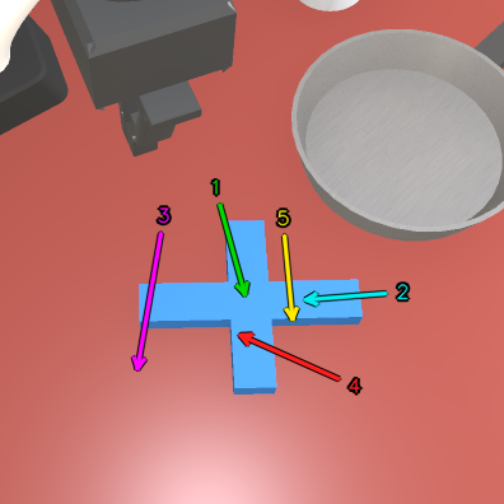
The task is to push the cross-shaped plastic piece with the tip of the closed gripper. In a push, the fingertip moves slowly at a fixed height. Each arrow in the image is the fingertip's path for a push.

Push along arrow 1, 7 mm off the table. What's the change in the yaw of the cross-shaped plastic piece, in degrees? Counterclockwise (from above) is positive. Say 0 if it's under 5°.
0
